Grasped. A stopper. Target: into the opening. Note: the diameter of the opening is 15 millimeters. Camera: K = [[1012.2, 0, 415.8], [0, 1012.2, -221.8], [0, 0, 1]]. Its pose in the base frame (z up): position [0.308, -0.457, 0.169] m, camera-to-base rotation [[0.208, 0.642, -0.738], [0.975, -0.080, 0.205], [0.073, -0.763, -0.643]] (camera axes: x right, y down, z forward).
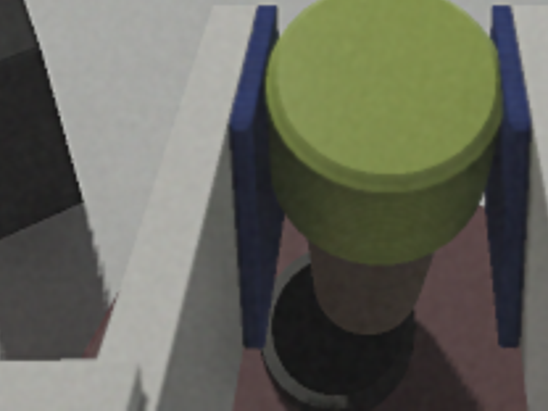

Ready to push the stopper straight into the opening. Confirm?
Not yet. Move the stopper 2.9 mm left and 2.1 mm closer to the camera. Then push it straight in.
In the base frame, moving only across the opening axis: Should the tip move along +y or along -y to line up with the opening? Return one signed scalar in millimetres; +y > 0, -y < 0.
-3.4
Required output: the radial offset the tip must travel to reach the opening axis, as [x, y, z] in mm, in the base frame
[1.4, -3.4, 0.0]
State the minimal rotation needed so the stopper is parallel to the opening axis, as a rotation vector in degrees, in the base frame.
[0, 0, 0]
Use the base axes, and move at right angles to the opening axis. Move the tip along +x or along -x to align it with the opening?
+x
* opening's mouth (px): (338,322)
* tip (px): (368,277)
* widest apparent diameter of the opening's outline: 140 px
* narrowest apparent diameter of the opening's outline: 132 px
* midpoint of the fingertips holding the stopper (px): (385,106)
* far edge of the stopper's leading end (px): (371,224)
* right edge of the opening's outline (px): (404,326)
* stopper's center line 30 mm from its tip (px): (381,130)
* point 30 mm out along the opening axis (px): (345,189)
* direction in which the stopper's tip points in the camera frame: [-0.07, 0.76, 0.64]
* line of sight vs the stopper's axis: 24°
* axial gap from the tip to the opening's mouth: 7.0 mm
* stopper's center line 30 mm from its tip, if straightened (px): (381,130)
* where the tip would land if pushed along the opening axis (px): (365,304)
